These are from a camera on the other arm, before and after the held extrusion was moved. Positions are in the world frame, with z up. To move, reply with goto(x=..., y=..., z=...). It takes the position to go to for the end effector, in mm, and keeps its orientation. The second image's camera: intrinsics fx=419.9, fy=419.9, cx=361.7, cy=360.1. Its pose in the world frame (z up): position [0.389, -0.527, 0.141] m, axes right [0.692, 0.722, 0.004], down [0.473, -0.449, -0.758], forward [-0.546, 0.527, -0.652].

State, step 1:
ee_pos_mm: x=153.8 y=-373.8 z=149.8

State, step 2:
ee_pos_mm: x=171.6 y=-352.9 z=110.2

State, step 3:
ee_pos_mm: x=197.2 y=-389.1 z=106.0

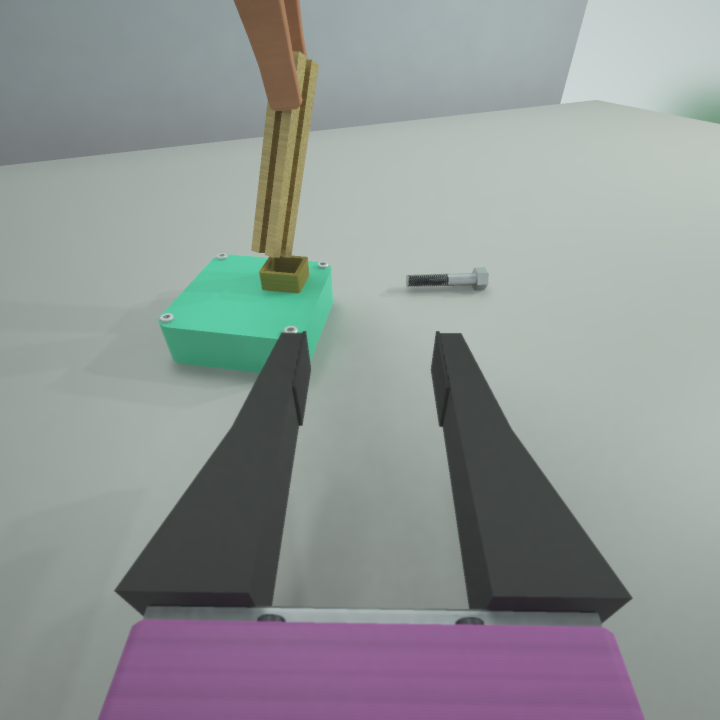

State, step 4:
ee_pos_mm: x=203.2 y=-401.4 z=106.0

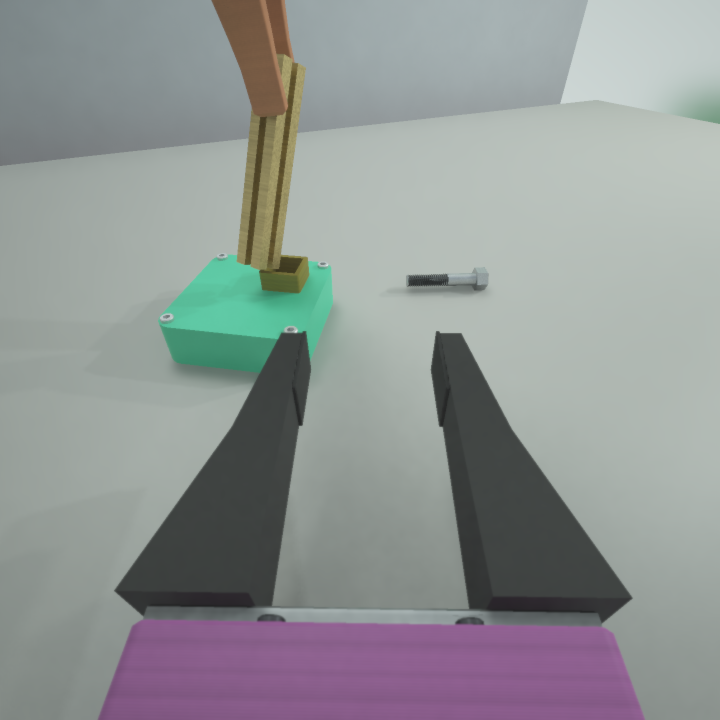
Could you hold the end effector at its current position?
goto(x=203.2, y=-401.4, z=106.0)
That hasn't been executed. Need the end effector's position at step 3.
x=197.2 y=-389.1 z=106.0
